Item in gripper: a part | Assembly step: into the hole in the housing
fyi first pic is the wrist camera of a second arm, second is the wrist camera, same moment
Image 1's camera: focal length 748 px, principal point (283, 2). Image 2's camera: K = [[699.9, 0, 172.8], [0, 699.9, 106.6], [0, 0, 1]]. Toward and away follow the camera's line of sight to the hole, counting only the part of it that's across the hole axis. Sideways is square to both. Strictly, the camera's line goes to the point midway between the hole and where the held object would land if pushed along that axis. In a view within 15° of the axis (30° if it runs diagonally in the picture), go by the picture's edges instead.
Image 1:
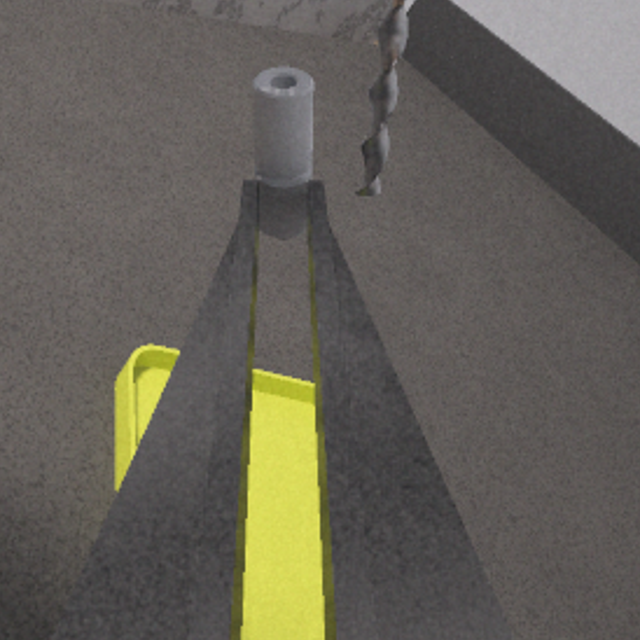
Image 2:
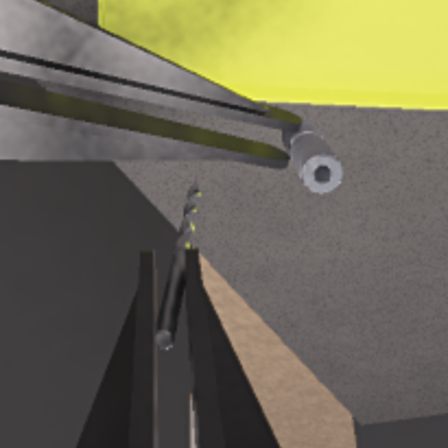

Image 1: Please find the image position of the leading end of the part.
(367, 191)

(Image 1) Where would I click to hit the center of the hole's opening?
(283, 80)

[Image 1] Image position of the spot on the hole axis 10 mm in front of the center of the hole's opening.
(283, 20)

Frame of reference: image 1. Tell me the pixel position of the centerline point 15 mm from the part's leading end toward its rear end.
(382, 93)

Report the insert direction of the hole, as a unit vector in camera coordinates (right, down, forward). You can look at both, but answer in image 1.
[0.00, 0.91, 0.42]

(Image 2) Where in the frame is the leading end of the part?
(196, 188)

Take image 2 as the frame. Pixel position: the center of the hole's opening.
(322, 174)

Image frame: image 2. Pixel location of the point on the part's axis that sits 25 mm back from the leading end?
(184, 243)

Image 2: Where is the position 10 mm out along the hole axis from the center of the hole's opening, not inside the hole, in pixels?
(333, 193)

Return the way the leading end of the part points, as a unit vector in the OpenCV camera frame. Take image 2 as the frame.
[0.12, -0.30, 0.95]

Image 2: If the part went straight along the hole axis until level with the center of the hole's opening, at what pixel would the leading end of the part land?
(196, 187)

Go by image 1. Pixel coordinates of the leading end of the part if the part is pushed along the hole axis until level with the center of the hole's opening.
(367, 193)

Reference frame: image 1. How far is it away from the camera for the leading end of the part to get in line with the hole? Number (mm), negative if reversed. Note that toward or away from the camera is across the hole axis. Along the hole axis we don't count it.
+25.4

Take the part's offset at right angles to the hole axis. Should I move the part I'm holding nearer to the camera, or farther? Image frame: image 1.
I should move it farther.

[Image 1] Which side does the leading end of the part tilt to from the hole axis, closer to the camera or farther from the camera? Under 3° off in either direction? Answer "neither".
Farther

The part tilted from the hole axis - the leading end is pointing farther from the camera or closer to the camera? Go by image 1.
Farther

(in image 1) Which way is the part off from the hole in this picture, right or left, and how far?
Right, 11.5 mm

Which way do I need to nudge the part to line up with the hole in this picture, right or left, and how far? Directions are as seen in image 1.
Left, 11.5 mm

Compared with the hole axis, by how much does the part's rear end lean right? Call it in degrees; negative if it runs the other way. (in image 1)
+3
